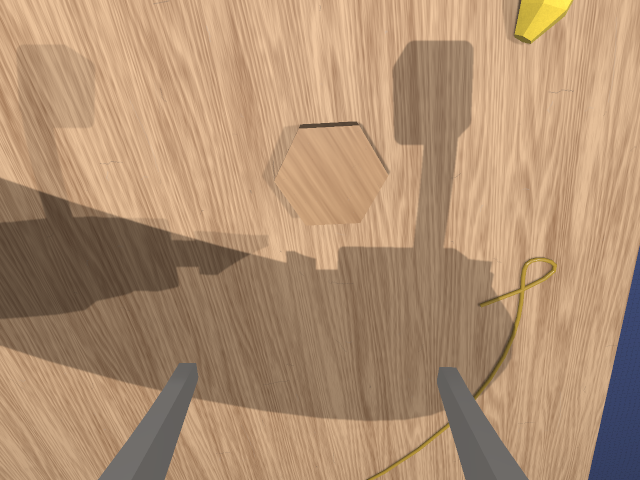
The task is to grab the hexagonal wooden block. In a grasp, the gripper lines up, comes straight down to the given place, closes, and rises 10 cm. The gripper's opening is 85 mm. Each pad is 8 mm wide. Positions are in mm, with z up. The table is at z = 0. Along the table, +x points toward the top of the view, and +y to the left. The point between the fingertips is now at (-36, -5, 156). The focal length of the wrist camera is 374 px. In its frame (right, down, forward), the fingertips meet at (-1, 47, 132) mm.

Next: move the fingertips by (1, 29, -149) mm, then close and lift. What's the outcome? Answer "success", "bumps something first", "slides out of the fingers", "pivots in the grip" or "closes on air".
bumps something first
